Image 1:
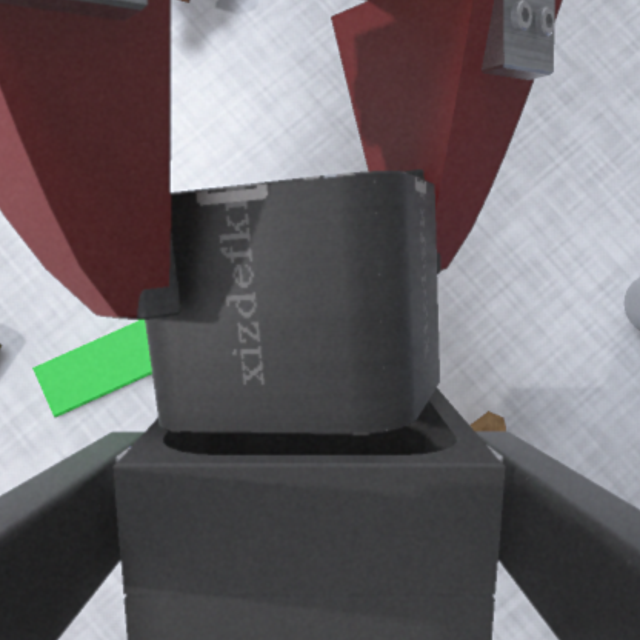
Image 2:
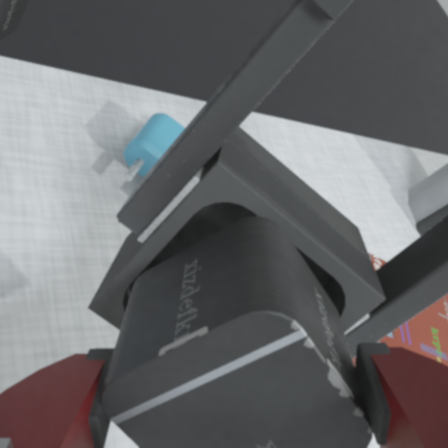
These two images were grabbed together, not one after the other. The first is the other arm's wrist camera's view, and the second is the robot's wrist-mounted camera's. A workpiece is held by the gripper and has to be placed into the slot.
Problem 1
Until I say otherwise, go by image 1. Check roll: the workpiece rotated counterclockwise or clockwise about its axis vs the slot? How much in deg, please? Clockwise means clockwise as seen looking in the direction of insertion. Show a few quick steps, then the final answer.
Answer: Across its leading end, its midline runs from (201, 401) to (429, 400)
Matched to the slot, that would run from (190, 409) to (429, 391)
So it's rolled about 18° clockwise
Final answer: 18° clockwise

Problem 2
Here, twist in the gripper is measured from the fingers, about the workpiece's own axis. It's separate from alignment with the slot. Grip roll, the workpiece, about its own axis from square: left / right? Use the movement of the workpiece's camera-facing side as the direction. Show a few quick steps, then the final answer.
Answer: Across its leading end, its midline runs from (201, 401) to (429, 400)
Square in the fingers, that would run from (239, 388) to (399, 416)
So it's rolled about 31° right
Final answer: right

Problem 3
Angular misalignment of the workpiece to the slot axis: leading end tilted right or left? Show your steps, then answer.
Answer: Leading end at (309, 400)
30 mm back along its center line: (296, 237)
If it were straight, that would be at (309, 236)
The difference has a component of 12.6 px left
At about 5.6 px/mm, that's 12.6 / 5.6 = 2.2 mm
Its tail end leans asin(2.2 / 30) = 4° that way, so its leading end points right
Final answer: right

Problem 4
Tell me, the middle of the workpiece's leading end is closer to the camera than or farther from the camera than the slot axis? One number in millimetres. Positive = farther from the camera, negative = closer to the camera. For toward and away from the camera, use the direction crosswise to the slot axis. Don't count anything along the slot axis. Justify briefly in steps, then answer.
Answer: Image 1: leading end at (309, 400), slot at (310, 416)
Image 2: leading end at (237, 307), slot at (231, 304)
Let g be the gap along the axis, d the offset away from image 1's camera, and s the offset to the right in image 1
s ≈ -0.2 mm
In image 1 it looks 3.0 mm out along the axis: 0.97 g + 0.24 d = 3.0
In image 2 it looks 1.5 mm across the axis (right is positive): -0.57 d - 0.82 s = 1.5
Solving: g = 3.7 mm, d = -2.3 mm
Final answer: -2.3
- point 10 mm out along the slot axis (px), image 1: (310, 365)
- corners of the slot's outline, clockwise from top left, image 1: (200, 389), (421, 389), (469, 455), (149, 455)
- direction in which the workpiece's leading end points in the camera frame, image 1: [0.08, 0.96, 0.26]
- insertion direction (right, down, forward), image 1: [0.00, 0.97, 0.26]
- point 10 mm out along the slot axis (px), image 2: (229, 326)
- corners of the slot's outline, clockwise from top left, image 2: (220, 185), (362, 300), (241, 401), (107, 308)
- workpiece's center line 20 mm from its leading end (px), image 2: (237, 359)
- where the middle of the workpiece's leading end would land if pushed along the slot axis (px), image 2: (237, 299)
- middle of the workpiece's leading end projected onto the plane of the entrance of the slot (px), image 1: (309, 419)

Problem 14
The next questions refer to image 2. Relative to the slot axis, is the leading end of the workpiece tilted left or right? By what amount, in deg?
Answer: 4° left

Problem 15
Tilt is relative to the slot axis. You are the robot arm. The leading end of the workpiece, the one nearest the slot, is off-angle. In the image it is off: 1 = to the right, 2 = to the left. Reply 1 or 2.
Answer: 2
